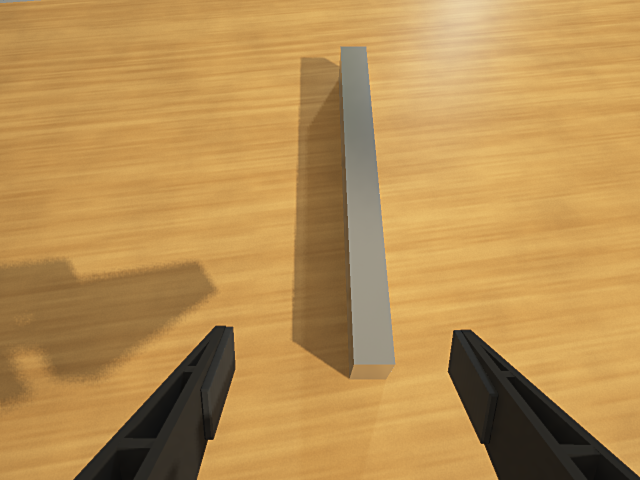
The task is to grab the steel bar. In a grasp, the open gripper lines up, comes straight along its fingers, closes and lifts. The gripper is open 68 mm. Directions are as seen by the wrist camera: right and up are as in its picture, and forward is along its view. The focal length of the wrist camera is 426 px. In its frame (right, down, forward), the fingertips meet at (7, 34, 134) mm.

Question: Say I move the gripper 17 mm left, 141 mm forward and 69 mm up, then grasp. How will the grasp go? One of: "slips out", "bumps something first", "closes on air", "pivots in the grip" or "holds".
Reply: bumps something first
